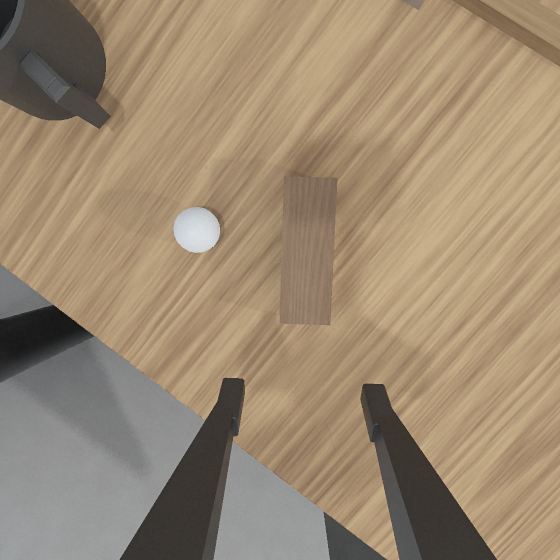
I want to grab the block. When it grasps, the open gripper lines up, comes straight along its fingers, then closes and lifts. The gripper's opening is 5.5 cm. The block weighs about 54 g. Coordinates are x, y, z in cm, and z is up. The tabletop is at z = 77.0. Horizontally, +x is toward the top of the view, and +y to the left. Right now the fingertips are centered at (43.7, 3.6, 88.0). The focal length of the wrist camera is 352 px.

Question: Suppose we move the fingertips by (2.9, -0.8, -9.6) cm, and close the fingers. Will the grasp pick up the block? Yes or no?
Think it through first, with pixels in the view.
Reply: Open fingertips: (270, 295) and (345, 298)
Their height above the table: 1.4 cm
Way in: clear.
The fingers overlap it by 1.2 cm from their tips.
Width at the pads: 3.5 cm
Once gripped, the pads press on it head-on.
Weight: about 54 g
Center of mass: (306, 251)
The pads can hold that.
Answer: Yes
